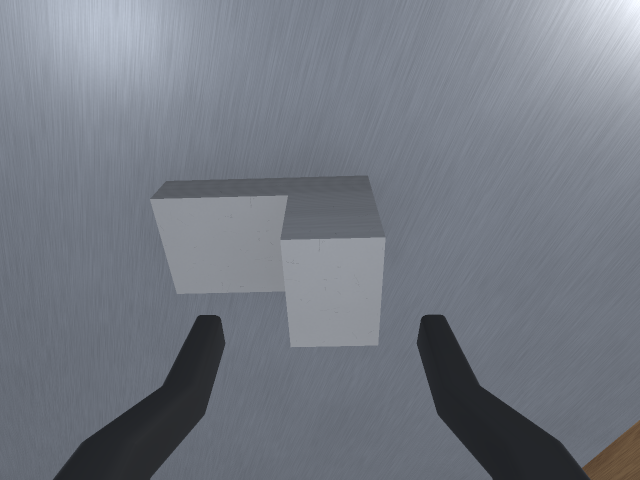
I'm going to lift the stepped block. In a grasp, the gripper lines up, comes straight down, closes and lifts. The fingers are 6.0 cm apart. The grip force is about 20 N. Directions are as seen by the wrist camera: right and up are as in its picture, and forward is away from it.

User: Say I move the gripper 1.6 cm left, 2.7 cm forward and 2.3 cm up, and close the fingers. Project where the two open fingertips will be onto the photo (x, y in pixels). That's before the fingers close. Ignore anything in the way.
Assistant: (197, 254) and (356, 254)

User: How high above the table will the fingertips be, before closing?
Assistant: 2.3 cm

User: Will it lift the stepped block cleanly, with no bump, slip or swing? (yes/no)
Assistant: no
